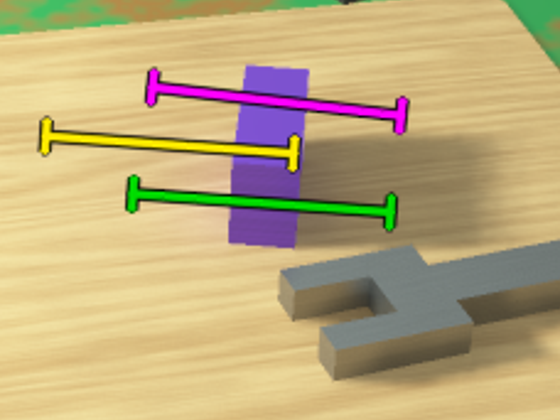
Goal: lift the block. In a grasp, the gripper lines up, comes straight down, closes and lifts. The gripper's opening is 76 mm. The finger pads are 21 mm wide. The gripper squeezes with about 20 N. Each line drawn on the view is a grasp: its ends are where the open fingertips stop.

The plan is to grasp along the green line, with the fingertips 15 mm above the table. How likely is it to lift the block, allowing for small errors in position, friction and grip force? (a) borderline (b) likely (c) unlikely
b
